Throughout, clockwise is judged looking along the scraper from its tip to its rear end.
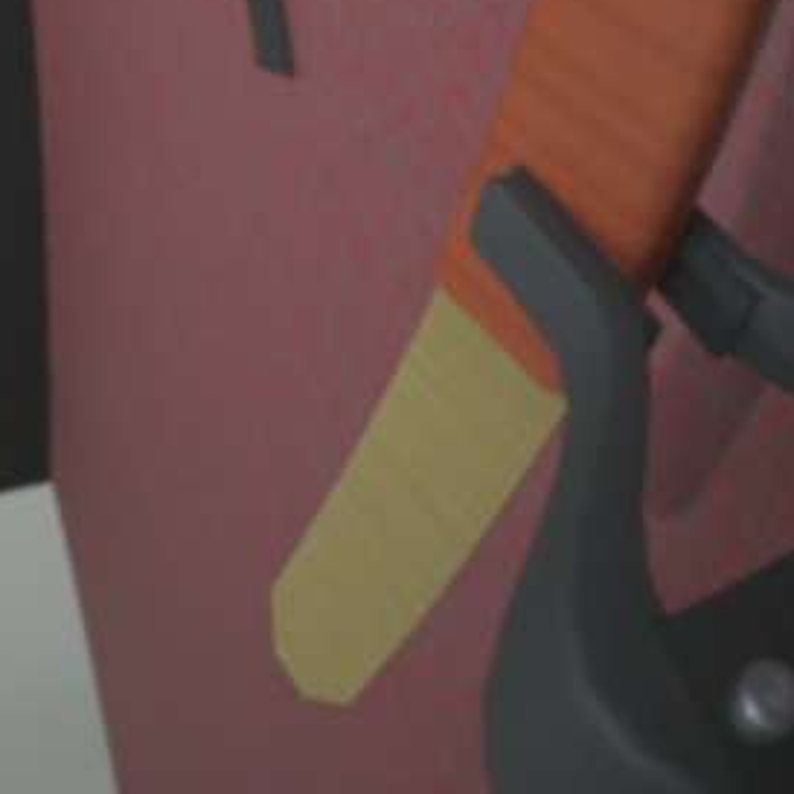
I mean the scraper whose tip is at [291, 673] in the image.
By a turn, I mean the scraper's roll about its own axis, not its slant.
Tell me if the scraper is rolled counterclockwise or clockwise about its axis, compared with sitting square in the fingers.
clockwise
